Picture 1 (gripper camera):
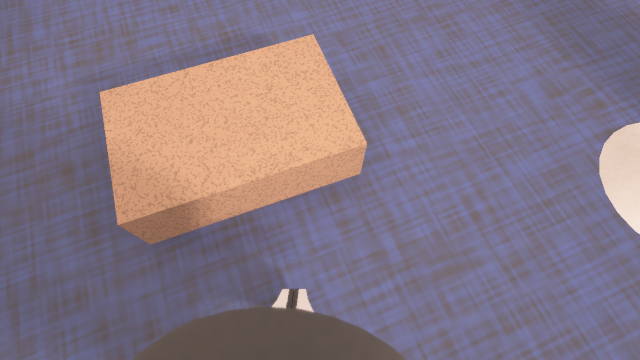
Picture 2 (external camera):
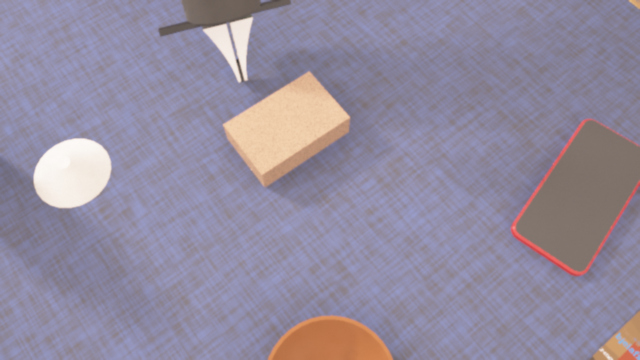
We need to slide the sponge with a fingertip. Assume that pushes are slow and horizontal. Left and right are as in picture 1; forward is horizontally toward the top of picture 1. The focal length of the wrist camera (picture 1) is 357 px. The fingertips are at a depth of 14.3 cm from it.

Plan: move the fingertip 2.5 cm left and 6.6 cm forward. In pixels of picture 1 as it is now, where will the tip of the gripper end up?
[246, 157]

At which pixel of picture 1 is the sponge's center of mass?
[235, 134]

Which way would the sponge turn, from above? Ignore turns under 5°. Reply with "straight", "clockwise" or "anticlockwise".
straight

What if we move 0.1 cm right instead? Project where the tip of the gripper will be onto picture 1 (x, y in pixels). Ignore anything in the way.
[297, 302]

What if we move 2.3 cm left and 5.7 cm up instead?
[189, 277]
